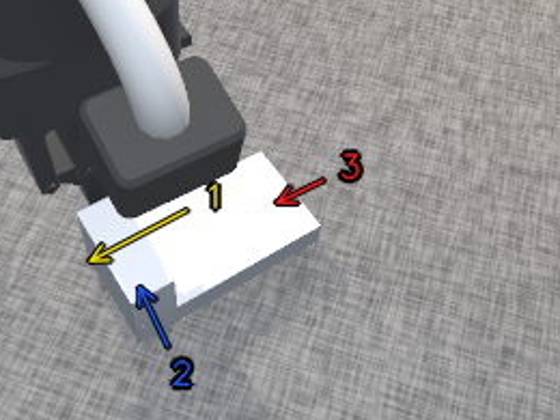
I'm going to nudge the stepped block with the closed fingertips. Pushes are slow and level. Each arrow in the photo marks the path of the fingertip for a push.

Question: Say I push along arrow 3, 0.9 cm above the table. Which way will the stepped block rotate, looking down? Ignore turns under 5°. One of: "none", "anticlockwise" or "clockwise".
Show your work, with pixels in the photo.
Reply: The push goes from (323, 180) to (277, 202).
In the photo, it goes mostly left.
The center of mass is at (184, 246).
The push's line passes through the center of mass.
Pushing left, through the center of mass, slides it with almost no turn.
Answer: none
